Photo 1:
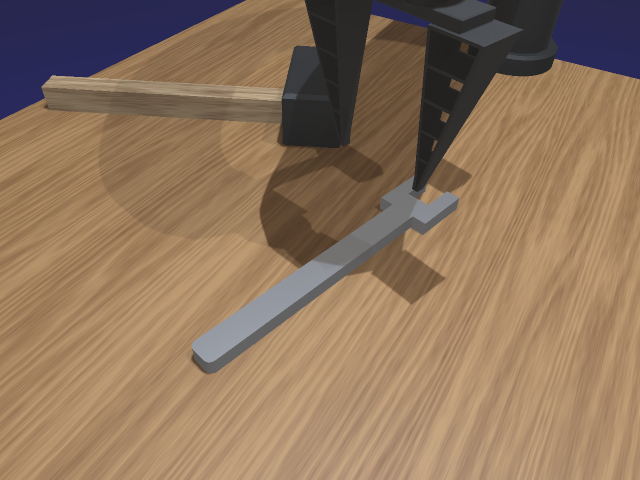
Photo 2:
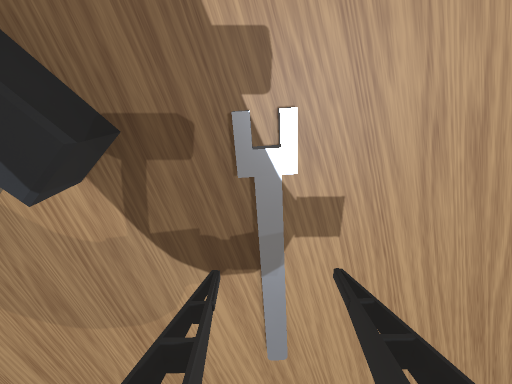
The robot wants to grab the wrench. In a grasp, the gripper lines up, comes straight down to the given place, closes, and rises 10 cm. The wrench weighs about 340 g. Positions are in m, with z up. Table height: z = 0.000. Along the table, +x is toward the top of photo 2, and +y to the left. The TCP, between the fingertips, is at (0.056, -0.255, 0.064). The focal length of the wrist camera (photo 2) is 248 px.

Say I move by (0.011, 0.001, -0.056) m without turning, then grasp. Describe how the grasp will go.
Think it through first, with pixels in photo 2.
Open fingertips: (228, 206) and (308, 205)
Their height above the table: 0.008 m
Way in: clear.
The fingers overlap it by 0.003 m from their tips.
Width at the pads: 0.017 m
Once gripped, the pads press on it head-on.
Weight: about 340 g
Center of mass: (271, 245), 0.033 m horizontally from the middle of where it's gripped
The pads can hold that.
Answer: It's held firmly, and lifts cleanly.
